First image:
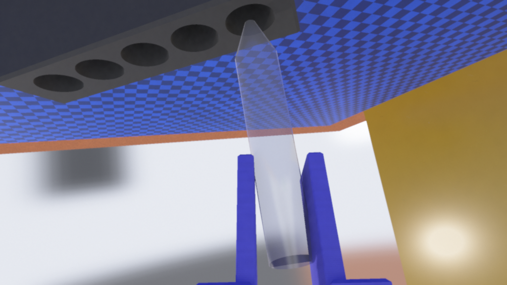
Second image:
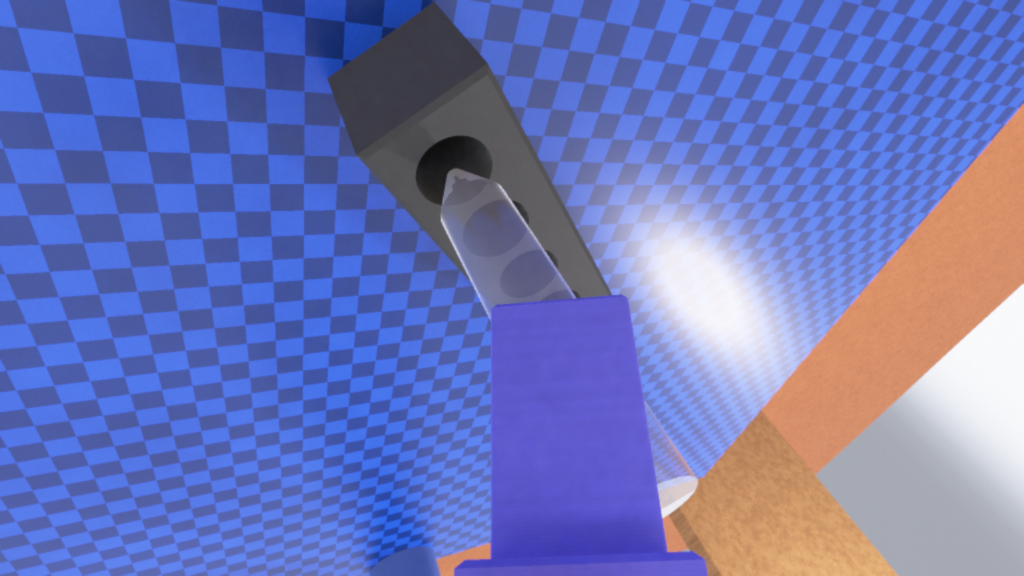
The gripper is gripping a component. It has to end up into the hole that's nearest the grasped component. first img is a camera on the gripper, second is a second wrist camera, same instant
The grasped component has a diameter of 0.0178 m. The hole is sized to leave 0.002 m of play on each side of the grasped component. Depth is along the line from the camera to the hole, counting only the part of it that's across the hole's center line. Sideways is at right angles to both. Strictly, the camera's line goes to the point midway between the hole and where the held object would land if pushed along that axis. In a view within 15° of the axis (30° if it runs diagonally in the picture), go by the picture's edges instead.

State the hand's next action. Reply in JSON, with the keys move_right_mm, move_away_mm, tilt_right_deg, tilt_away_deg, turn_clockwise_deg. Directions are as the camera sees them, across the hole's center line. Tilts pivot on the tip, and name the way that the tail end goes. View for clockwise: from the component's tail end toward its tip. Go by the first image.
{"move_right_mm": 0.3, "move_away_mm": 0.5, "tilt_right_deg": 0, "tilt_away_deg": 0, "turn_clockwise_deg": 0}
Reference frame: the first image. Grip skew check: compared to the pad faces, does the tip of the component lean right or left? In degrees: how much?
8° left
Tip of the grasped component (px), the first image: (249, 22)
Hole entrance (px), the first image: (250, 21)
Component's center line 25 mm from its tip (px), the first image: (259, 77)
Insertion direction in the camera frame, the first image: [-0.16, -0.97, 0.18]
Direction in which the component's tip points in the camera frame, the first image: [-0.16, -0.97, 0.18]
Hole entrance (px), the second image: (454, 172)
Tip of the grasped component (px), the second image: (454, 175)
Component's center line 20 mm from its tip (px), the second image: (480, 219)
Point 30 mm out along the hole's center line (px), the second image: (494, 239)
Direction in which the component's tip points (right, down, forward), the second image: [-0.38, -0.66, 0.65]
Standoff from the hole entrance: 1 mm
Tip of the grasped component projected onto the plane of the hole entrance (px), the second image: (453, 173)
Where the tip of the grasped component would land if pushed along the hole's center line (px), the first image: (249, 20)
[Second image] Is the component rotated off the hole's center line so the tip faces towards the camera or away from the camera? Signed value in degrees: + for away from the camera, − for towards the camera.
0
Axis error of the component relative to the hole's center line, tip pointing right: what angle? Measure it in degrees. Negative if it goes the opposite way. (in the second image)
0
